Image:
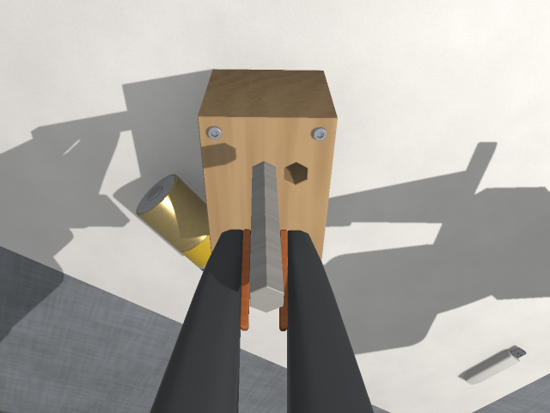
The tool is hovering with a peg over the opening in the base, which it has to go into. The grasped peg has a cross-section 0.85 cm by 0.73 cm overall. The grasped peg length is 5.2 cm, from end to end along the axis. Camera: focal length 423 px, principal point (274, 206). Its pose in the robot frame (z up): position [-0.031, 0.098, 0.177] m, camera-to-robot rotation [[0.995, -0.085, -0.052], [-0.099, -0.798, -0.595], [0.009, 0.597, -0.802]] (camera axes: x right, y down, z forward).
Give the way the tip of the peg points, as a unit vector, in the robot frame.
[-0.02, 0.00, -1.00]
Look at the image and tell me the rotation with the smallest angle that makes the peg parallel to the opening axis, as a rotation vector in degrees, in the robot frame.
[0, -1, 0]
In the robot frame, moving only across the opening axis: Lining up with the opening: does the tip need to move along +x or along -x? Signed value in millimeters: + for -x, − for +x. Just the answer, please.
-10
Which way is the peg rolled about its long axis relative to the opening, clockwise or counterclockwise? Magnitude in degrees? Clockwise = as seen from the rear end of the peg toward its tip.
Clockwise, 1°
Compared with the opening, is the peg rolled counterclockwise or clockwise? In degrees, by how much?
Clockwise, 1°
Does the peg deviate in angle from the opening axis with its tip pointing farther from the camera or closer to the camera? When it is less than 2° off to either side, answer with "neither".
neither
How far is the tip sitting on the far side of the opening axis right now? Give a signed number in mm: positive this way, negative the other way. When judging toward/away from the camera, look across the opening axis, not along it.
-12
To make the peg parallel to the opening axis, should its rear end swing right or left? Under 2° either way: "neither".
neither
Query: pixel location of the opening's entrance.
(295, 174)
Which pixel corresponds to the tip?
(263, 172)
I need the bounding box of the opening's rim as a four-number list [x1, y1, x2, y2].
[283, 163, 307, 184]
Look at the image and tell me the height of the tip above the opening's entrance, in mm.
16 mm
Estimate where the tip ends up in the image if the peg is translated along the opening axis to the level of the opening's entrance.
(264, 146)
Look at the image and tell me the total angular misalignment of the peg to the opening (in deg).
1°
